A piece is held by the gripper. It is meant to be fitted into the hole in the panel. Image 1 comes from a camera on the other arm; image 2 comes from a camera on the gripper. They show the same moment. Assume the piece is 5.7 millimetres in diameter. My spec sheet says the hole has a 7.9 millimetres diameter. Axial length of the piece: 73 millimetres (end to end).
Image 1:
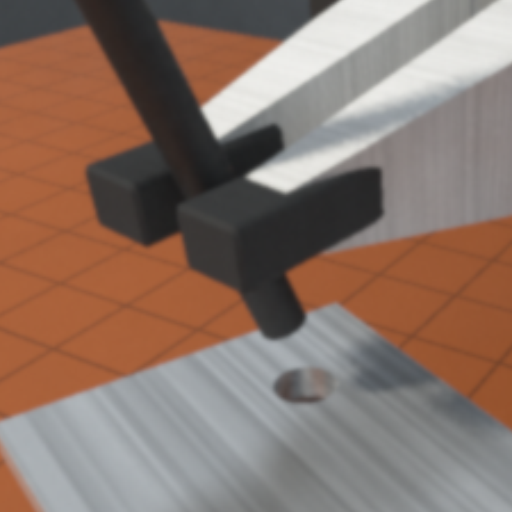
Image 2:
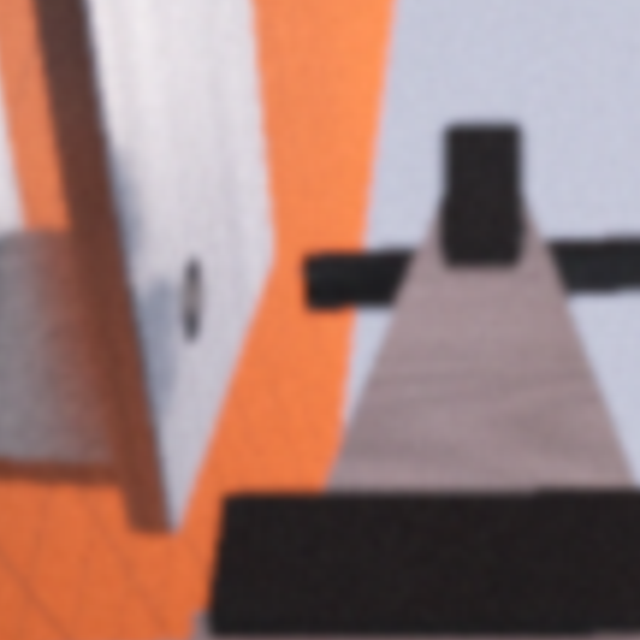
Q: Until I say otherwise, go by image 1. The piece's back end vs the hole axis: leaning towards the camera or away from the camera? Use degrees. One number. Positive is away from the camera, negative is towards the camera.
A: -3
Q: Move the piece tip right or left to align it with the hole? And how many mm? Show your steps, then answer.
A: Tip at (284, 323), hole at (305, 384)
Gap along the axis ≈ 9.9 mm
Pushed straight in, it lands at (290, 393)
Its miss has a component of 15.8 px left
Scale that way ≈ 8.25 px/mm
Offset = 15.8 / 8.25 = 1.9 mm
Final answer: 1.9 mm right
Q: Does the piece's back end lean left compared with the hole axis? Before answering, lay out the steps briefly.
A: Tip at (284, 323)
30 mm back along its center line: (154, 82)
If it were straight, that would be at (260, 56)
The difference has a component of 106.8 px left
At about 10.75 px/mm, that's 106.8 / 10.75 = 9.9 mm
Its back end leans asin(9.9 / 30) = 19° that way, so its tip points right
Final answer: Yes
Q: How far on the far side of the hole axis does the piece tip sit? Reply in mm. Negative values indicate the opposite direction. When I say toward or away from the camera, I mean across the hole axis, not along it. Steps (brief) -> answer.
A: Image 1: tip at (284, 323), hole at (305, 384)
Image 2: tip at (305, 283), hole at (192, 299)
Let g be the gap along the axis, d the offset away from image 1's camera, and s the offset to the right in image 1
s ≈ -1.9 mm
In image 1 it looks 7.2 mm out along the axis: 0.82 g + 0.57 d + 0.01 s = 7.2
In image 2 it looks -1.8 mm across the axis (down is positive): 1.0 d + 0.08 s = -1.8
Solving: g = 9.9 mm, d = -1.6 mm
Final answer: -1.6
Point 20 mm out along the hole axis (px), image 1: (293, 236)
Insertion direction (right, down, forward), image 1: [-0.02, 0.83, 0.56]
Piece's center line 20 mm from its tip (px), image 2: (520, 270)
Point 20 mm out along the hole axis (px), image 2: (415, 305)
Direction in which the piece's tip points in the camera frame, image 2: [-0.96, 0.05, -0.27]
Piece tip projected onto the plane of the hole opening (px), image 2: (198, 280)
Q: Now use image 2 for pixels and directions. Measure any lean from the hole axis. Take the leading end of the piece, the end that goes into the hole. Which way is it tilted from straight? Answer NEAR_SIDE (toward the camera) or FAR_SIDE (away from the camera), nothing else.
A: NEAR_SIDE
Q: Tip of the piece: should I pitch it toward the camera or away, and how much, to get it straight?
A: Away, 19°
